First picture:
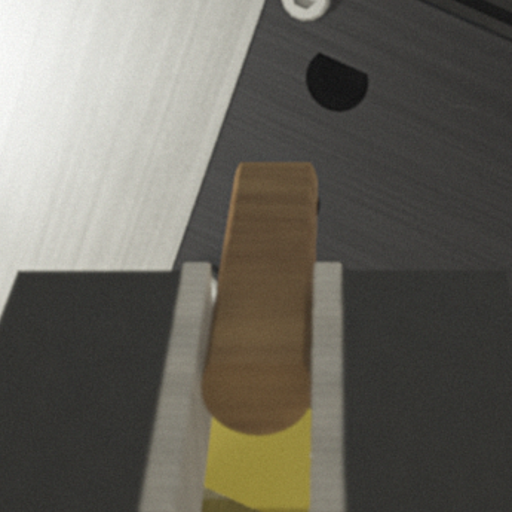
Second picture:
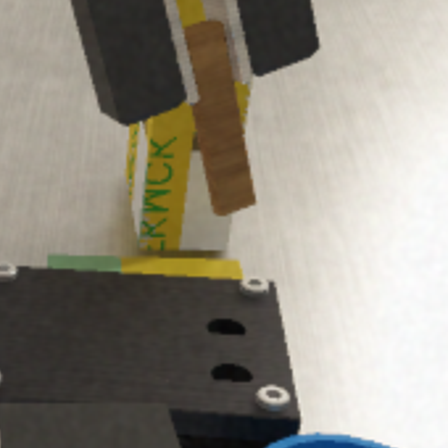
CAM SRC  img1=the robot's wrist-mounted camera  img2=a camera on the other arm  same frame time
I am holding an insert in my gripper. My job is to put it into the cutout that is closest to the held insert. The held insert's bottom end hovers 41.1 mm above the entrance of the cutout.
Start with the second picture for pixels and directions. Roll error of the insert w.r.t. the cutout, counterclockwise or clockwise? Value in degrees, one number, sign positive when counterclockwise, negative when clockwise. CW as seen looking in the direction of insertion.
+20

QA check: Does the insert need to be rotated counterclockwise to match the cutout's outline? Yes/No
No

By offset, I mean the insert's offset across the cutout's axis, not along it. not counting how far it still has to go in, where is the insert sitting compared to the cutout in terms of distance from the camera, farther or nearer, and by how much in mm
nearer, 1.5 mm

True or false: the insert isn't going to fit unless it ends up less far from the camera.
False

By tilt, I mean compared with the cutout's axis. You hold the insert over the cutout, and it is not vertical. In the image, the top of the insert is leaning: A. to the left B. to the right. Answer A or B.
A

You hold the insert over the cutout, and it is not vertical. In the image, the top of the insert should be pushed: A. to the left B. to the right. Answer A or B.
B
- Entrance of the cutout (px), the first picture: [336, 80]
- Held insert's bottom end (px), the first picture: [276, 183]
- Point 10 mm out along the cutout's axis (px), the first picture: [316, 98]
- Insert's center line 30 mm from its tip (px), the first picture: [261, 338]
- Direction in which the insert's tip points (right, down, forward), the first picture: [0.00, -0.46, 0.89]
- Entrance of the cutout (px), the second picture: [231, 374]
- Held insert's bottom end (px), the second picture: [234, 206]
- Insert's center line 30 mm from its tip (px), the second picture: [206, 66]
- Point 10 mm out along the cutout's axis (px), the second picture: [237, 336]
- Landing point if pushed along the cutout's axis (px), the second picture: [209, 375]
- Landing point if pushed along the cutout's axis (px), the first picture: [370, 89]

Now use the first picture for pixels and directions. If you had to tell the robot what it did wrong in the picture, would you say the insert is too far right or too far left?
I'd say it's too far right.

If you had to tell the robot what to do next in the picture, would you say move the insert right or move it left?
I'd say move it left.
